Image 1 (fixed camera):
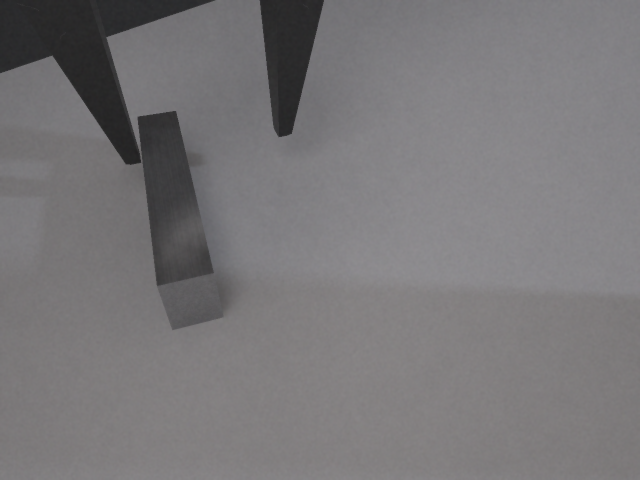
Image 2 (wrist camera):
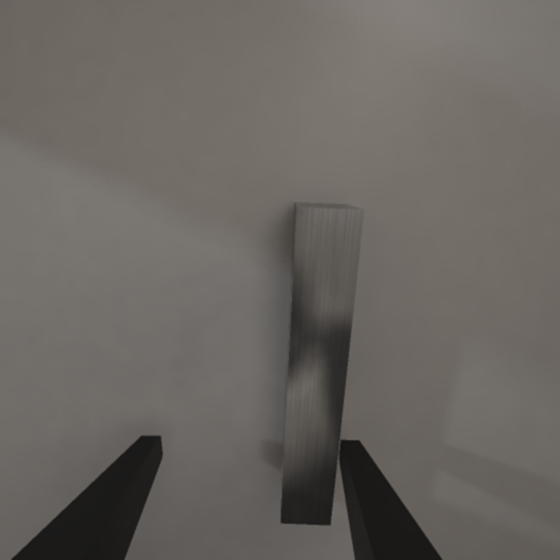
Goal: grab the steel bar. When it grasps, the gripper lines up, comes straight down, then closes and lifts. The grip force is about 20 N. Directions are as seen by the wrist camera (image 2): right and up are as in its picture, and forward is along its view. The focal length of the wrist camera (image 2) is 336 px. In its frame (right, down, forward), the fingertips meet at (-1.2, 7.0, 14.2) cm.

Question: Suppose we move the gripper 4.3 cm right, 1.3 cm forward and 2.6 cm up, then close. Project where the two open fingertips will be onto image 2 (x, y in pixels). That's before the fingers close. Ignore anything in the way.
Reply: (264, 374) and (427, 377)

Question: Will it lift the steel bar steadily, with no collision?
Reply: Yes.

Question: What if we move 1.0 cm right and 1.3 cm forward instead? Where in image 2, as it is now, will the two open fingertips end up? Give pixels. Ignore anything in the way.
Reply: (194, 431) and (357, 435)

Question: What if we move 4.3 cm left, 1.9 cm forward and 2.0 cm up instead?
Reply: (85, 384) and (241, 387)

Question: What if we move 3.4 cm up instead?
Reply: (162, 365) and (339, 368)

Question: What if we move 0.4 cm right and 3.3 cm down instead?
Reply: (171, 524) and (348, 528)

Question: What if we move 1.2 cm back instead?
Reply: (151, 460) and (345, 464)

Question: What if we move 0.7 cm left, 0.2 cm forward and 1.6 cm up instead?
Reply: (147, 405) and (322, 409)
